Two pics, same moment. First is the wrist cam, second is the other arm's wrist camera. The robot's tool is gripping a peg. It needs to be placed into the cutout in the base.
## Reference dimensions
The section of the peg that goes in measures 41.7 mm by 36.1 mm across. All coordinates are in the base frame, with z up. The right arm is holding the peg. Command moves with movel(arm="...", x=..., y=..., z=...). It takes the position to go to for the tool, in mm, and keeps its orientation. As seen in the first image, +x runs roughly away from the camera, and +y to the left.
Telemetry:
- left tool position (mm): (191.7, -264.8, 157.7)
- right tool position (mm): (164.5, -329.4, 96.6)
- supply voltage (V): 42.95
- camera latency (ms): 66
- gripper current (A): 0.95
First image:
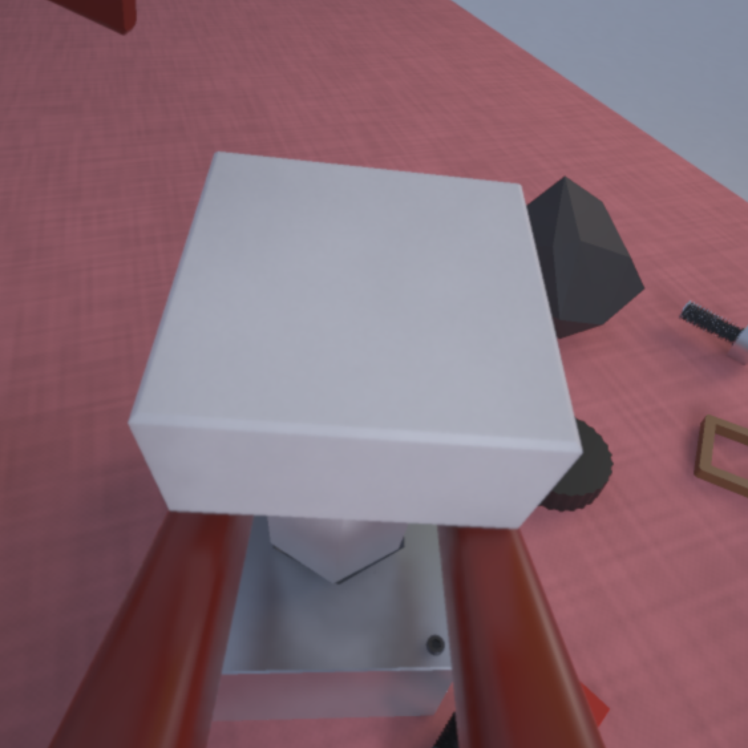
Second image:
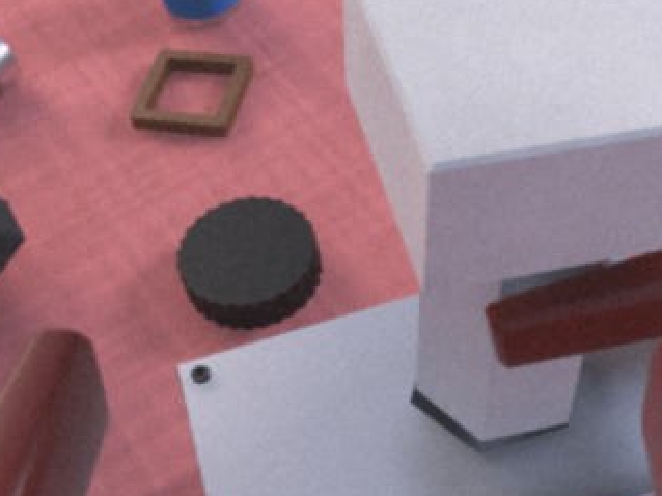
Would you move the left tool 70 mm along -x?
movel(arm="left", x=121.7, y=-264.8, z=157.7)

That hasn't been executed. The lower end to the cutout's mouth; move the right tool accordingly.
movel(arm="right", x=165.3, y=-330.2, z=93.9)
